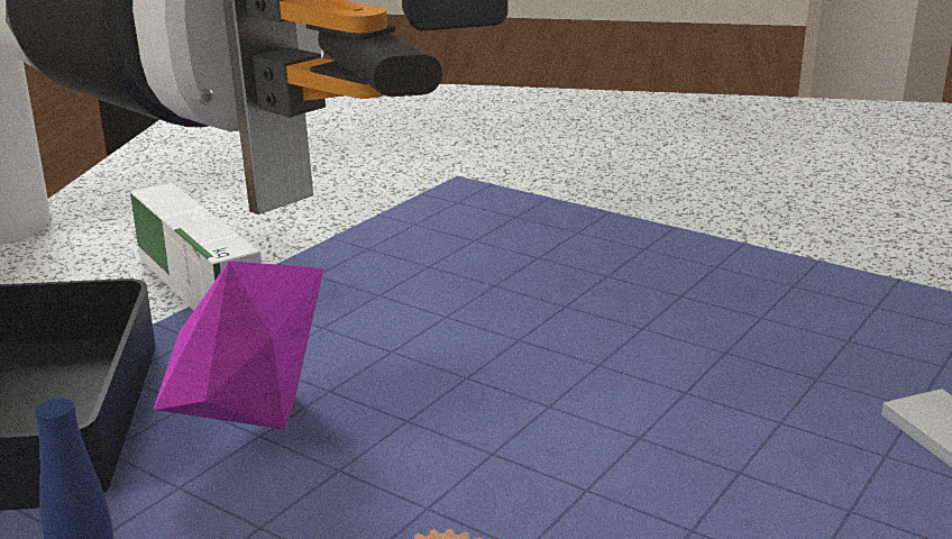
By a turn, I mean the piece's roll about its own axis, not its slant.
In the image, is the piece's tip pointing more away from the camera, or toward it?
toward
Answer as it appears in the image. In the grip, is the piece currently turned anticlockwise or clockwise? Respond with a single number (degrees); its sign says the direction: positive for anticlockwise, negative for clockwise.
-5
